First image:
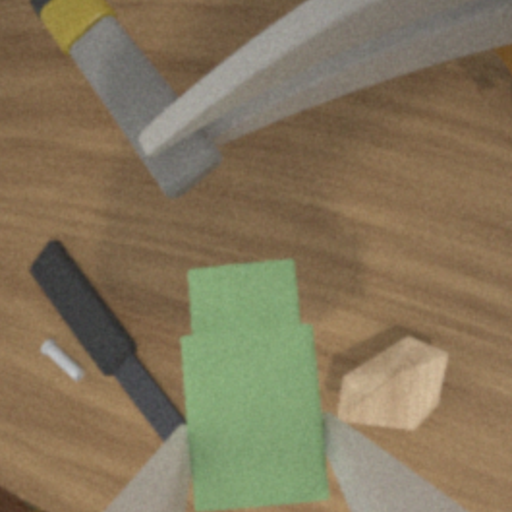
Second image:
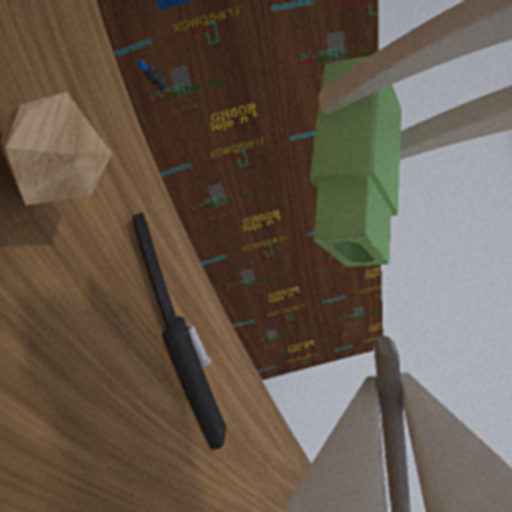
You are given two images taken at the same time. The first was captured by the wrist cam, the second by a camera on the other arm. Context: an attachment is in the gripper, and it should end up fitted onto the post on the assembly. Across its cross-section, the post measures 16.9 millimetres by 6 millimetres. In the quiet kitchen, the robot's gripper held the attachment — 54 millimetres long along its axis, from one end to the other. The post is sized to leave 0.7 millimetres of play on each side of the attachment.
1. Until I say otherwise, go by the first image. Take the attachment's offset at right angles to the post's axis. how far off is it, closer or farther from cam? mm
farther, 6.6 mm

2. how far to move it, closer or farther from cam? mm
closer, 6.6 mm

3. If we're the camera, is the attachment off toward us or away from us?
away from us

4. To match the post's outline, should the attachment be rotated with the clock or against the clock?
against

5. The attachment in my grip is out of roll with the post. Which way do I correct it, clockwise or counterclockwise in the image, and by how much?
Counterclockwise, by 19°.

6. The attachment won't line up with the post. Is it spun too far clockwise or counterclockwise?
It's spun 19° too far clockwise.

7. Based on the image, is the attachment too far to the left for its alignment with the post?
Yes

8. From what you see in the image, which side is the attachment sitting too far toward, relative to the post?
The left

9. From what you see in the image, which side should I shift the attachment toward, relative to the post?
The right

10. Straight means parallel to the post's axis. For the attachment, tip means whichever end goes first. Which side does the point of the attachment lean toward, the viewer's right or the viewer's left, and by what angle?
The viewer's right, 27°

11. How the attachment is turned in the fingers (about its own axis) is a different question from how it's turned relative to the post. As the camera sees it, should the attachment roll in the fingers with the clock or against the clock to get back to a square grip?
with the clock
